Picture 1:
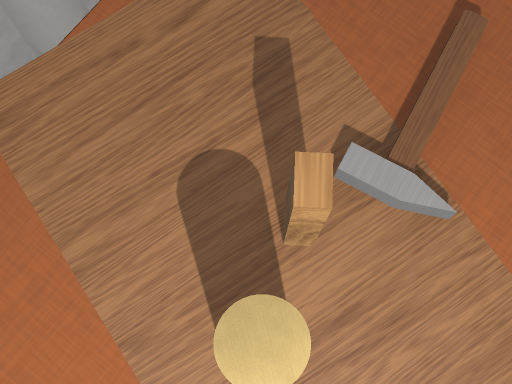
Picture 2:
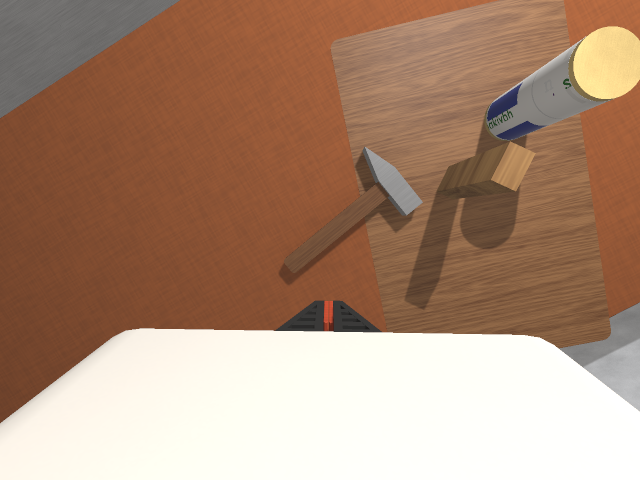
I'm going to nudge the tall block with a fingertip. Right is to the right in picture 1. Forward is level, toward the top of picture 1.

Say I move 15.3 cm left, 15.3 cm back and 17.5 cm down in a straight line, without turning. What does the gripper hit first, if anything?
The tall block
